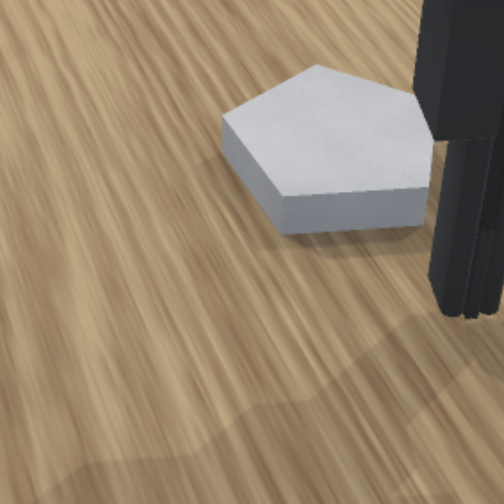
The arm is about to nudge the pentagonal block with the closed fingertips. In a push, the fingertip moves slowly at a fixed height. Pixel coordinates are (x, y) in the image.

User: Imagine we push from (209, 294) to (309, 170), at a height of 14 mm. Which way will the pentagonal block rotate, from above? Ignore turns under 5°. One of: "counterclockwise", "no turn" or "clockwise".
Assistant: no turn
